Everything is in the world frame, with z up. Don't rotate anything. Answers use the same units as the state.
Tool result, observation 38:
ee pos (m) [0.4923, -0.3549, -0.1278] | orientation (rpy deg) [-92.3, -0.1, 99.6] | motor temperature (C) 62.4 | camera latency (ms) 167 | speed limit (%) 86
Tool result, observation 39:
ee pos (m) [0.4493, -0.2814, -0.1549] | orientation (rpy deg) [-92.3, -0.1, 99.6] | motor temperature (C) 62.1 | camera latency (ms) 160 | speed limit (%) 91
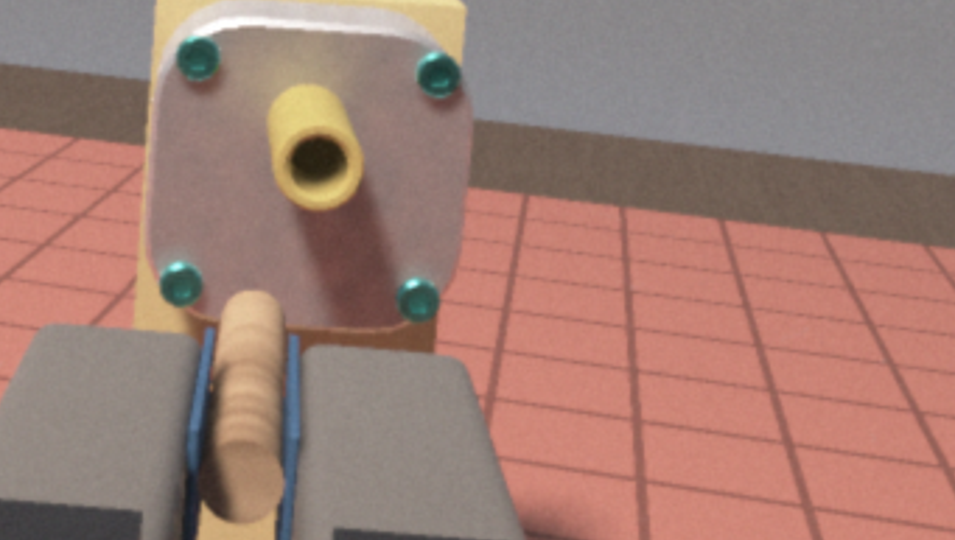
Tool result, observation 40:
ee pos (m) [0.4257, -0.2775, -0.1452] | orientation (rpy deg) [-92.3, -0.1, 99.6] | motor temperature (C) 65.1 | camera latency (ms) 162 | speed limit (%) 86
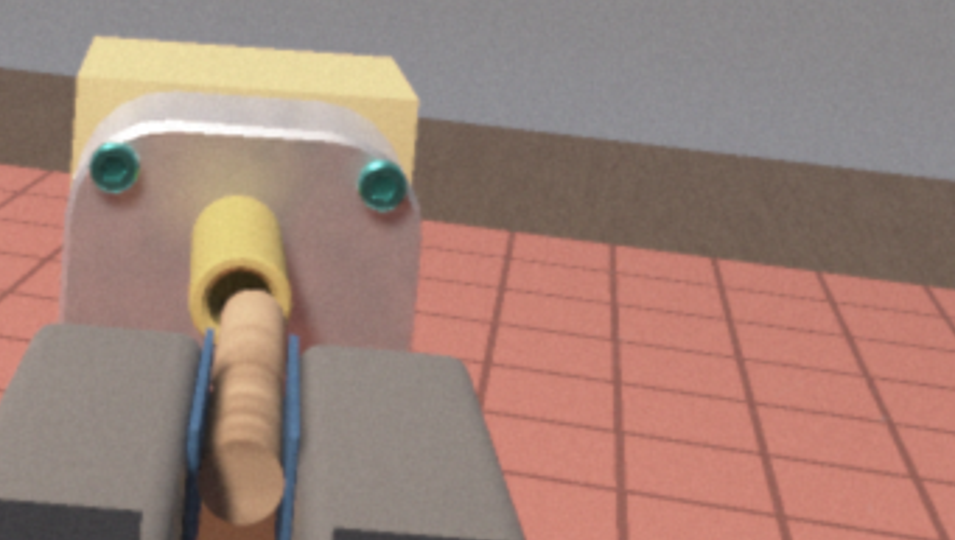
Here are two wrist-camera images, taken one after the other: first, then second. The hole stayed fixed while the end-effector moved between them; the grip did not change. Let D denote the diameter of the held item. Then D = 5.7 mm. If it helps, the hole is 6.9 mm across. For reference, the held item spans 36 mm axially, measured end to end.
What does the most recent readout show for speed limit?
86%
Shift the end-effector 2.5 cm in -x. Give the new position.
[0.4007, -0.2775, -0.1452]
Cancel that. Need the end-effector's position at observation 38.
[0.4923, -0.3549, -0.1278]
